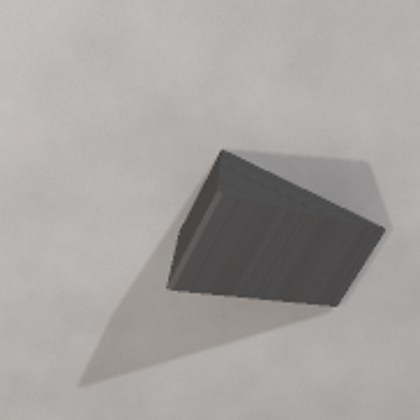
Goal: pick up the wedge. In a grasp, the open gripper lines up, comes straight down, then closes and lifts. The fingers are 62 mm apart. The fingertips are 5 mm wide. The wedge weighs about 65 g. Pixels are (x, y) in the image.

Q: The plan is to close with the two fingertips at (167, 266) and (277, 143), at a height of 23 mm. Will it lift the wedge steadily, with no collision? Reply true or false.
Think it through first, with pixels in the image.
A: Way in: clear.
The fingers overlap it by 24 mm from their tips.
Width at the pads: 40 mm
Once gripped, the pads press on it about 5° from head-on.
Weight: about 65 g
Center of mass: (258, 235), 22 mm horizontally from the middle of where it's gripped
The pads can hold that.
Answer: true
